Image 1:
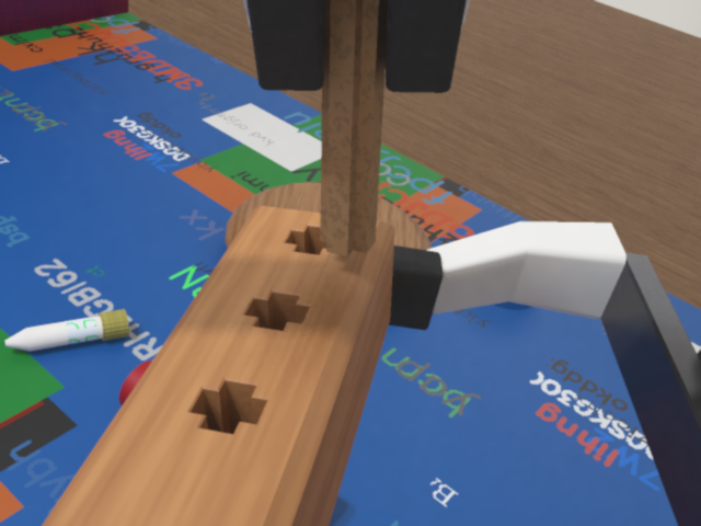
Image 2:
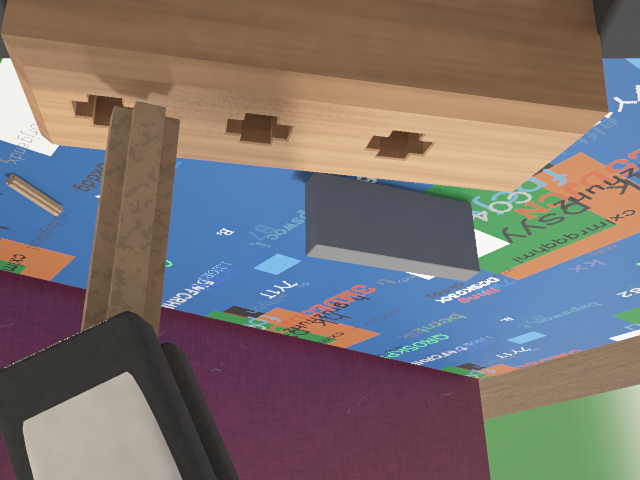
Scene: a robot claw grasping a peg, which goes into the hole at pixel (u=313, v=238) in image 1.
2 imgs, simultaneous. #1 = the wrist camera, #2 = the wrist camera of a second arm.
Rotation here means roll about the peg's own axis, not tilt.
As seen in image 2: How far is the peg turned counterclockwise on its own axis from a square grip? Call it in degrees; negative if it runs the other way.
-24
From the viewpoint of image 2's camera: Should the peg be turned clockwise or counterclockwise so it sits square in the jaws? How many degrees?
counterclockwise, 24°
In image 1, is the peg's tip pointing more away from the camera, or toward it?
away
